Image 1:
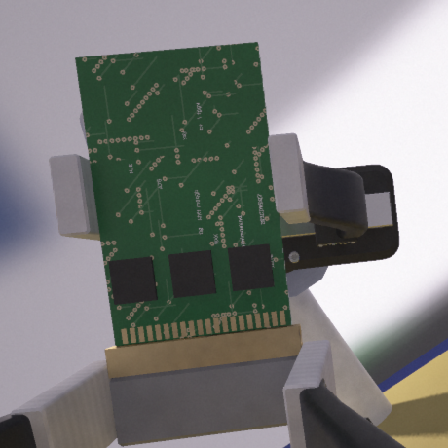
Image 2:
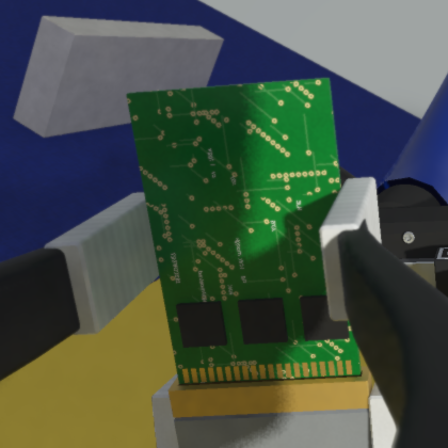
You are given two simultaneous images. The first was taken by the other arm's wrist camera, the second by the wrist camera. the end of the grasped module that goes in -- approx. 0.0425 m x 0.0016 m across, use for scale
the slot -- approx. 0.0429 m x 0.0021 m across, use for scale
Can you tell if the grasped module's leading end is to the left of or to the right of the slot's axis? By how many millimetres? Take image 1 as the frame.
0 mm

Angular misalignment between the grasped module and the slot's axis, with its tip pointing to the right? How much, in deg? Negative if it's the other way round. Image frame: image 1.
0
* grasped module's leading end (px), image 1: [205, 335]
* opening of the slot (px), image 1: [205, 336]
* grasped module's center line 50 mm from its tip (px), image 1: [178, 128]
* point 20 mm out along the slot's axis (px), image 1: [194, 254]
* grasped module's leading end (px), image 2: [270, 377]
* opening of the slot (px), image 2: [270, 378]
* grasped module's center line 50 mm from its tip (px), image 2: [239, 170]
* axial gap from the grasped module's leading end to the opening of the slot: 0 mm
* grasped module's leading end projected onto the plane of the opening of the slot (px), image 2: [270, 378]
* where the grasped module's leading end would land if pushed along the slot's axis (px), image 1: [205, 336]
